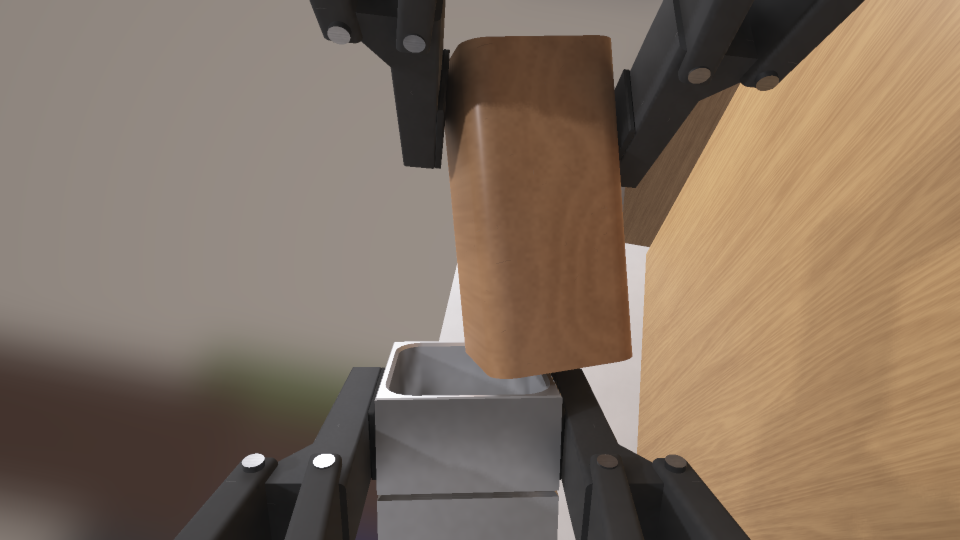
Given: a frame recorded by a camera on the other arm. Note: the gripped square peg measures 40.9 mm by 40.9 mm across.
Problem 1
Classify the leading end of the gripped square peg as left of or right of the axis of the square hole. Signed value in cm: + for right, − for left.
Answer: 2.23
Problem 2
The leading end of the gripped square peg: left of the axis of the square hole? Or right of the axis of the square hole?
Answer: Right
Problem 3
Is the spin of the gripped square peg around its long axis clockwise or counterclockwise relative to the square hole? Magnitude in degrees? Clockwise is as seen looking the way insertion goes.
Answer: Counterclockwise, 10.6°
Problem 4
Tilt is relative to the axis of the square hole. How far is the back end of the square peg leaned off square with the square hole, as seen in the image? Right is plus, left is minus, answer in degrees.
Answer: -5.9°
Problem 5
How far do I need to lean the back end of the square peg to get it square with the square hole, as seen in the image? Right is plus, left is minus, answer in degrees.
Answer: 5.9°
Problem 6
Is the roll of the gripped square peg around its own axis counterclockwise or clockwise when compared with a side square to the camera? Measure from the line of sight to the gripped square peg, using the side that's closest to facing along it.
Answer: Counterclockwise
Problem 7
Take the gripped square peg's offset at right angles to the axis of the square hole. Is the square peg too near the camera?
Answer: No
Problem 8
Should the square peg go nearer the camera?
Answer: Yes
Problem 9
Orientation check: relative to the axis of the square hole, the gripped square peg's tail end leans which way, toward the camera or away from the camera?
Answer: Away
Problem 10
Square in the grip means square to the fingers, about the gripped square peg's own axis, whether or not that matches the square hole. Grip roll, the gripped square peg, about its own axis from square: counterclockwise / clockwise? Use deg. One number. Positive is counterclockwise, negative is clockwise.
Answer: 9.8
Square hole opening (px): [466, 365]
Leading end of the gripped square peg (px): [543, 352]
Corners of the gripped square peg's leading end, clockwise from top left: [461, 347], [580, 330], [642, 358], [494, 382]
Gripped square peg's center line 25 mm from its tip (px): [536, 267]
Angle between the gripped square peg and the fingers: 60.4°
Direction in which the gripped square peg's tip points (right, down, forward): [0.09, 0.99, 0.09]
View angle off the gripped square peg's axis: 75.6°
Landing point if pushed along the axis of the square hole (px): [543, 363]
